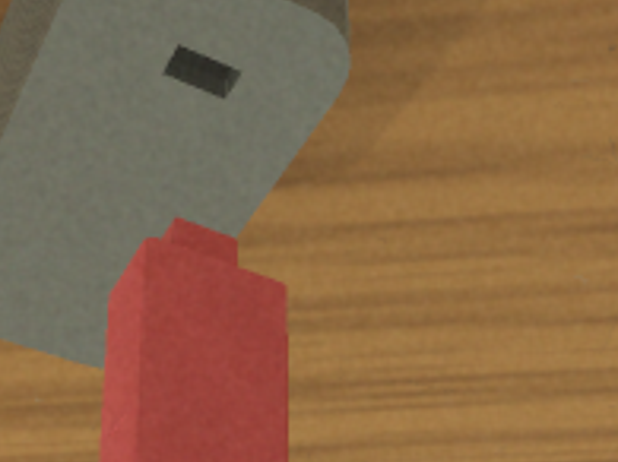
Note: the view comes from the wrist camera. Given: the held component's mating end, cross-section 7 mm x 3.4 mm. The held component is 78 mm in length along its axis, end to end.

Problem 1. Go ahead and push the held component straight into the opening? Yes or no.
Yes. It's lined up and straight, so push it straight in.

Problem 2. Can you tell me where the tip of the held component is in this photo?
x=198, y=237

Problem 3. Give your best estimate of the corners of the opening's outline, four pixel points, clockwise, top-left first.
x=178, y=44, x=242, y=71, x=225, y=99, x=162, y=73

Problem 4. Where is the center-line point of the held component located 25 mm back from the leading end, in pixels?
x=193, y=445

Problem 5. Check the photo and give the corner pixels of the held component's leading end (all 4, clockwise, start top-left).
x=174, y=215, x=237, y=238, x=222, y=259, x=160, y=237

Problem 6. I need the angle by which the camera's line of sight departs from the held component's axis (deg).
47.4°

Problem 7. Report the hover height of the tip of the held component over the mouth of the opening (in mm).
23 mm

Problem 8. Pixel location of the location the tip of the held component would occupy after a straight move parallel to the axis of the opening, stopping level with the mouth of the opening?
x=203, y=72
